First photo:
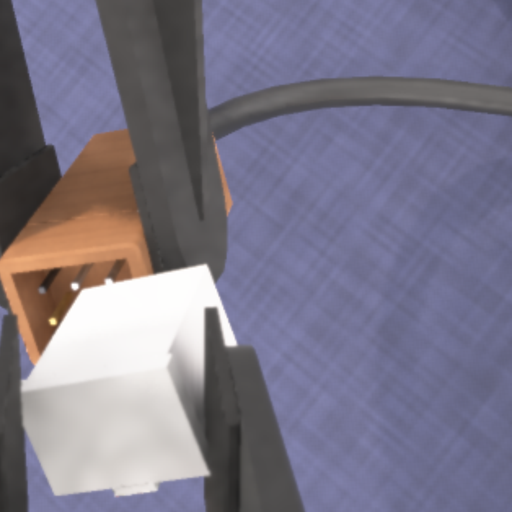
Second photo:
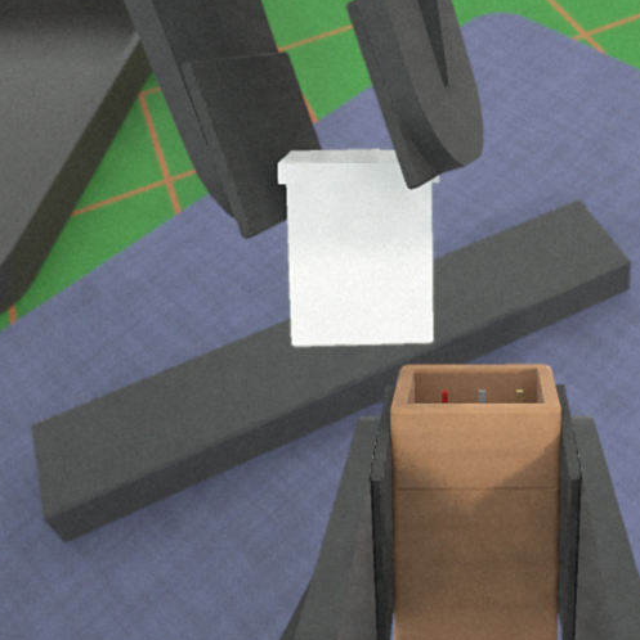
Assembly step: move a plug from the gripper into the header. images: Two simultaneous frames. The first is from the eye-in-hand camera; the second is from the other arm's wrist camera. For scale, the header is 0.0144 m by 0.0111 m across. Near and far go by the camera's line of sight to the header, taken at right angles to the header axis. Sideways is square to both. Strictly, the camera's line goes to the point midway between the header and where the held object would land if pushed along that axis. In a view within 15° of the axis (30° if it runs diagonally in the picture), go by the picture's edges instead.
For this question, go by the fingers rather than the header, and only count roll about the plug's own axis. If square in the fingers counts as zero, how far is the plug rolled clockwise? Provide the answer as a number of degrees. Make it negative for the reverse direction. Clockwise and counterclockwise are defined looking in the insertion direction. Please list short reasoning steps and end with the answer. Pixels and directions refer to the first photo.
Across its leading end, its midline runs from [101, 332] to [224, 309]
Square in the fingers, that would run from [97, 312] to [228, 330]
So it's rolled about 20° counterclockwise
So: -20

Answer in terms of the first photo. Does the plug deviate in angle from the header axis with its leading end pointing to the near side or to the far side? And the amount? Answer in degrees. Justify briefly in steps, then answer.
If it were straight, the plug would be seen about 36° from end-on
It's seen about 36° from end-on
Its back end leans 36 - 36 = 0°
So: 0°

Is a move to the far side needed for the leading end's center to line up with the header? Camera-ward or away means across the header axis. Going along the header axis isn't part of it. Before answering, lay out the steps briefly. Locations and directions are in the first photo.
The first photo: leading end at [162, 321], header at [82, 308]
The second photo: leading end at [365, 329], header at [475, 384]
Let g be the gap along the axis, d the offset away from the first photo's camera, and s the offset to the right in the first photo
s ≈ 8.3 mm
In the first photo it looks -3.0 mm out along the axis: 0.61 g + 0.79 d - 0.04 s = -3.0
In the second photo it looks 5.9 mm out along the axis: 0.94 g + 0.26 d + 0.22 s = 5.9
Solving: g = 6.7 mm, d = -8.5 mm
So: Yes

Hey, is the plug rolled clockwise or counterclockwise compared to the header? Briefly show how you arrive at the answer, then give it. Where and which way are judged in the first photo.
Across its leading end, its midline runs from [101, 332] to [224, 309]
Matched to the header, that would run from [100, 328] to [226, 314]
So it's rolled about 5° counterclockwise
So: Counterclockwise

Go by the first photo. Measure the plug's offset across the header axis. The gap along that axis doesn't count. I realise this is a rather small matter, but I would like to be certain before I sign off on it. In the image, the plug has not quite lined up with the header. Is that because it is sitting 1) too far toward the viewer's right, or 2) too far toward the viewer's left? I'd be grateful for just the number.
1
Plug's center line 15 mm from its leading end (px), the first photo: [120, 408]
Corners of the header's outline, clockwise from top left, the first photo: [10, 273], [126, 258], [154, 344], [39, 356]
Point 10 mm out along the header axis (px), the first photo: [52, 359]
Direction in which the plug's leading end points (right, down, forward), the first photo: [0.24, -0.35, 0.90]
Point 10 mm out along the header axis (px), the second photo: [475, 297]
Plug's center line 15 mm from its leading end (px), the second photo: [362, 192]
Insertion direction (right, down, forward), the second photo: [0.00, 0.99, 0.15]
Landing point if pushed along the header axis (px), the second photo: [366, 389]
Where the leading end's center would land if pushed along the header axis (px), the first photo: [177, 287]
